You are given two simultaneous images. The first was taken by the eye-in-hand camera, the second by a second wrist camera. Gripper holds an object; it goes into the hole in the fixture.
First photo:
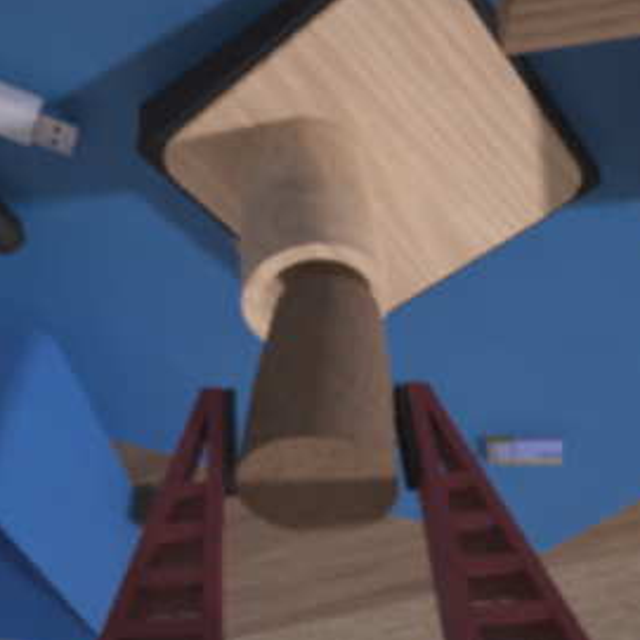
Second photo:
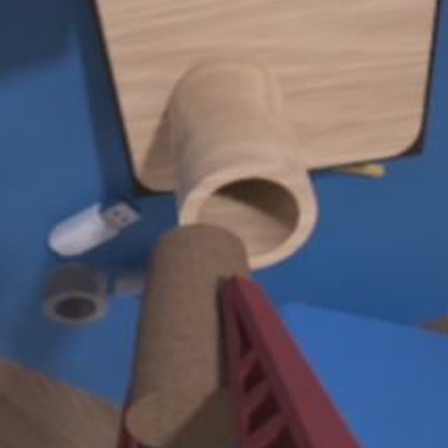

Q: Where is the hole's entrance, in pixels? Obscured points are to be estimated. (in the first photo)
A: (316, 302)
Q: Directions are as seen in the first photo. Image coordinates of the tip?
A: (327, 316)
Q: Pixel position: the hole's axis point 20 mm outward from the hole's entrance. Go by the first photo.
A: (323, 364)
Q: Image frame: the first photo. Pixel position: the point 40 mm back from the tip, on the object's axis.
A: (316, 479)
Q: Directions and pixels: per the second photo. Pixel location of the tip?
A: (198, 256)
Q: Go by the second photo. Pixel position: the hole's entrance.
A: (247, 220)
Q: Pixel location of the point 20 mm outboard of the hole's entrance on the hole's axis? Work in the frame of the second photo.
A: (258, 274)
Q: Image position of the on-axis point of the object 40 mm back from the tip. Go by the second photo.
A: (197, 414)
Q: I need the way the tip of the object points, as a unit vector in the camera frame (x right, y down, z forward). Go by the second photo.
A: [0.02, -0.79, 0.61]
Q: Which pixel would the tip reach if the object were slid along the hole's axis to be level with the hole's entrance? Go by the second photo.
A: (190, 193)
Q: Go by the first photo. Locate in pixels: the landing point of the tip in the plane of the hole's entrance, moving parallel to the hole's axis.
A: (318, 244)
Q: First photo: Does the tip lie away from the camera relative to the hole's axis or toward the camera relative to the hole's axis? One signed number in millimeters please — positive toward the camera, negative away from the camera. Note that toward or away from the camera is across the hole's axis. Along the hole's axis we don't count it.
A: 17.1
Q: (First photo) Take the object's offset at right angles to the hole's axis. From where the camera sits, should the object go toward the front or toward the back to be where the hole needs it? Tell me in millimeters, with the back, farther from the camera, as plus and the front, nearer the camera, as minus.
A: +17.1 mm
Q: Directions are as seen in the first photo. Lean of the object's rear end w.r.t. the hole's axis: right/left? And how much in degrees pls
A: left, 7°
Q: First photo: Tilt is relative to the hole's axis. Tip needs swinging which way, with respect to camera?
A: Toward the camera.
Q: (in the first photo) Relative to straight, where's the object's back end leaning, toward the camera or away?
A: It's leaning toward the camera.
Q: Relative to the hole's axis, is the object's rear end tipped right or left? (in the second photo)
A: left
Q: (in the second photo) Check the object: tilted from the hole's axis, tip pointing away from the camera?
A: no
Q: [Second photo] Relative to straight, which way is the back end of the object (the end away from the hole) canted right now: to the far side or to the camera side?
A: Far side
